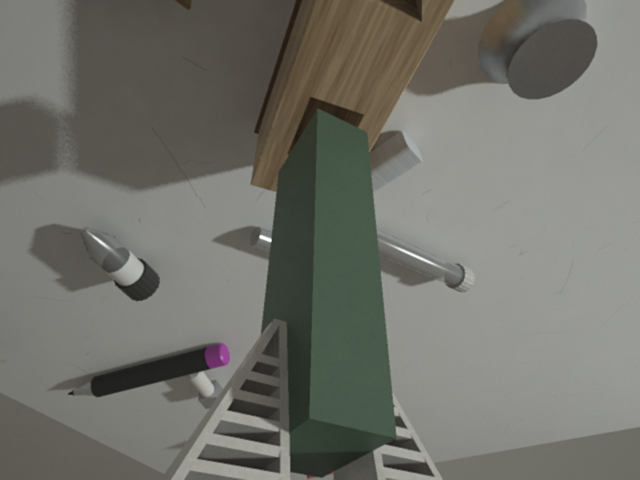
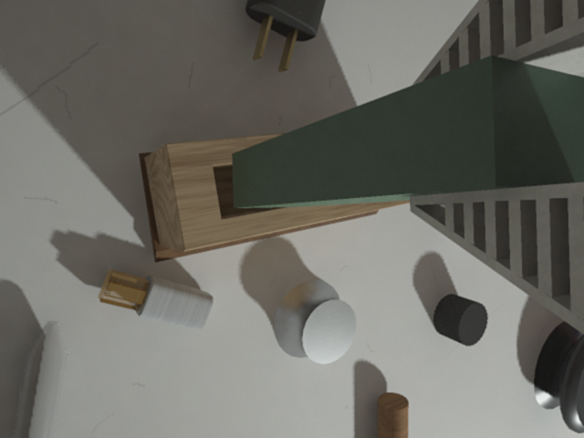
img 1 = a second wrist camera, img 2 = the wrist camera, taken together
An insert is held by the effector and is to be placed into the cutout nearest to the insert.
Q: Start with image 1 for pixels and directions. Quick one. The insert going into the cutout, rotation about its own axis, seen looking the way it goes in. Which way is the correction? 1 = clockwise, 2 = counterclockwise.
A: 2
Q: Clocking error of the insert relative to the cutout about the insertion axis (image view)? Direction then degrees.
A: CW 8 deg
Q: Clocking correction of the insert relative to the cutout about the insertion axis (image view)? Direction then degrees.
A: CCW 8 deg
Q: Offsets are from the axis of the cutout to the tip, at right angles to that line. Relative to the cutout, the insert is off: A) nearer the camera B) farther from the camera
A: A
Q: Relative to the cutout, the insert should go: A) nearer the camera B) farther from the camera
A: B
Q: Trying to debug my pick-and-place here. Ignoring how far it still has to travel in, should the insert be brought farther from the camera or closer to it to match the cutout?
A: Farther
